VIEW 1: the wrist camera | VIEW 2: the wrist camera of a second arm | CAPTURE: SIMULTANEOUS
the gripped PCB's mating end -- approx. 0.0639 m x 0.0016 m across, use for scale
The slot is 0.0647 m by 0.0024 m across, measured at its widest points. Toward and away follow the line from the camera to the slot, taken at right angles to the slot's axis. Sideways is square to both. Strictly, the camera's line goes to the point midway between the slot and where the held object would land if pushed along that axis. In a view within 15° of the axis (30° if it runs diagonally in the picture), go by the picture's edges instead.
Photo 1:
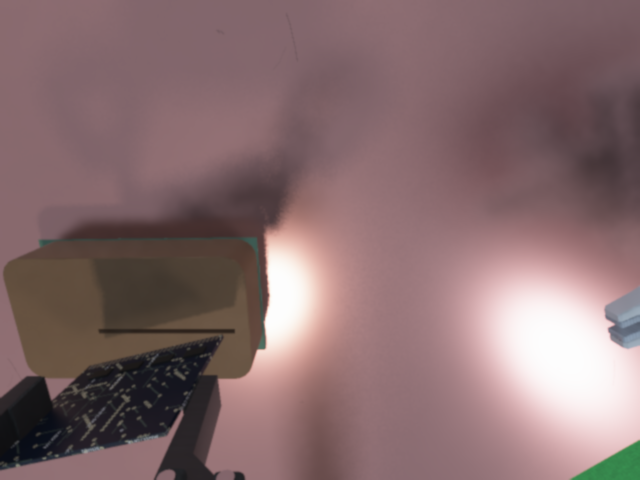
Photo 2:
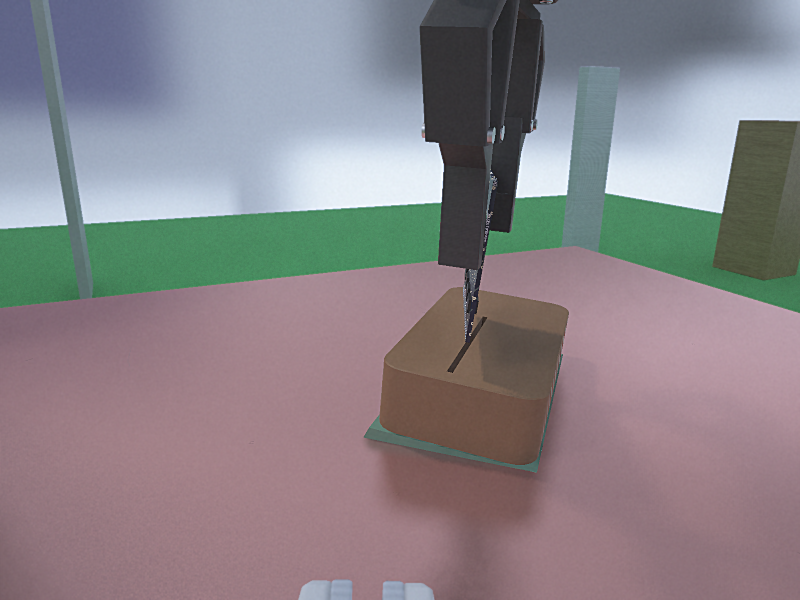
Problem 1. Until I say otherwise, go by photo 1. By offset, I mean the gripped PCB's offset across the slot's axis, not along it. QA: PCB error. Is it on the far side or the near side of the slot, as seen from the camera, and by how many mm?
Far side, 2.7 mm
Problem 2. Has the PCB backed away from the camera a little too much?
Yes
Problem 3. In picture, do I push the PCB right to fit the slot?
No
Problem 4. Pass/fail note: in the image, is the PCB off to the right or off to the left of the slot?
Off to the right
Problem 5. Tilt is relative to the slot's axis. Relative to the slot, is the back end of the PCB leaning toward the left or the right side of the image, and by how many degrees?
Toward the left side, 2.1 degrees
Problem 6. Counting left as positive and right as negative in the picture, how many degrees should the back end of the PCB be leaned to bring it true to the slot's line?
-2.1°
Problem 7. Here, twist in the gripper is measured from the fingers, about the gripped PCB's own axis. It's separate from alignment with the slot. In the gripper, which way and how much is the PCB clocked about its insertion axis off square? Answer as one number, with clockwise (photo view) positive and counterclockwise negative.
-14.4°
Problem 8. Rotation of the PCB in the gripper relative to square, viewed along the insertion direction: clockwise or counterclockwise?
Counterclockwise
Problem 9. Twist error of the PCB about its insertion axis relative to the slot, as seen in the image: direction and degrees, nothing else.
counterclockwise 14.5°
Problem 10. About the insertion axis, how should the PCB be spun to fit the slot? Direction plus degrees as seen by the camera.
CW 14.5°
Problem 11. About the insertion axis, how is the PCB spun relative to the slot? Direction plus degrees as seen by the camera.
CCW 14.5°
